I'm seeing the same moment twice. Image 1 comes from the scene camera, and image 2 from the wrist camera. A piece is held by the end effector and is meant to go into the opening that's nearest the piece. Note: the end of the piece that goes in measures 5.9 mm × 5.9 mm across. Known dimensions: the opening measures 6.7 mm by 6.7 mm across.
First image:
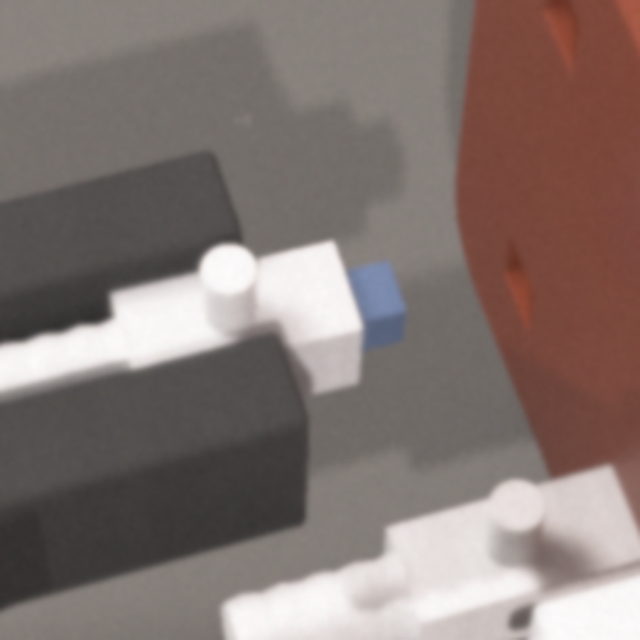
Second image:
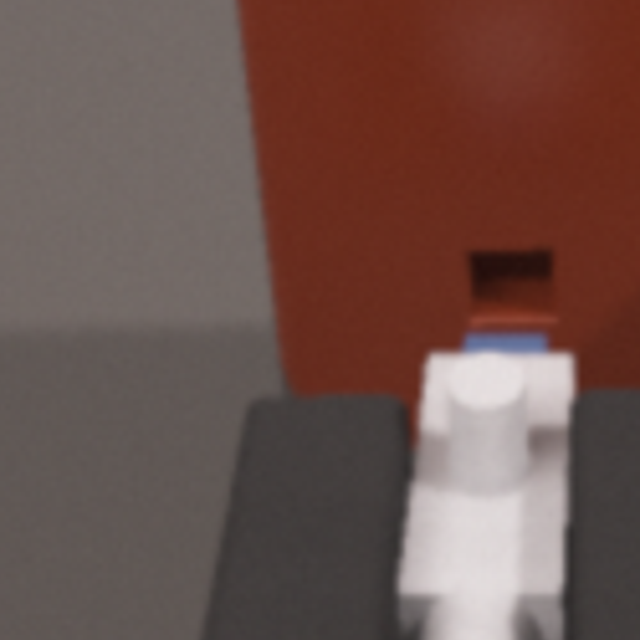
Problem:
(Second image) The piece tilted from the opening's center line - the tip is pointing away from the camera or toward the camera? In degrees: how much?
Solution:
0°
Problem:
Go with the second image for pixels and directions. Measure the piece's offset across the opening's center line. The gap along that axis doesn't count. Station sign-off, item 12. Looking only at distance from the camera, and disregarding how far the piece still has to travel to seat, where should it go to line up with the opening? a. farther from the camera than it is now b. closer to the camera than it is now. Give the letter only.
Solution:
a
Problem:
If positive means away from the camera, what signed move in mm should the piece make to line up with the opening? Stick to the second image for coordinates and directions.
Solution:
+3.0 mm
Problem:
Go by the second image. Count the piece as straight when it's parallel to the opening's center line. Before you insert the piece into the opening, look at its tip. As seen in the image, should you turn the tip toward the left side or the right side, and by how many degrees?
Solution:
The left side, 2 degrees
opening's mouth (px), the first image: [519, 283]
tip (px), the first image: [396, 301]
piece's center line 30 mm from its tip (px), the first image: [96, 372]
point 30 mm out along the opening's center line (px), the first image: [228, 360]
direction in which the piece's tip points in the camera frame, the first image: [0.96, -0.23, 0.14]
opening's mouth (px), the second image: [512, 286]
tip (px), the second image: [507, 365]
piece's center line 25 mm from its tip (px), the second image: [485, 629]
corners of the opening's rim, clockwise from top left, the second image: [467, 254], [552, 252], [555, 318], [472, 321]
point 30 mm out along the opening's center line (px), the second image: [501, 570]
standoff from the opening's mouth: 1.29 cm
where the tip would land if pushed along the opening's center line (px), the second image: [511, 256]
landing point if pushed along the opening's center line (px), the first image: [521, 267]
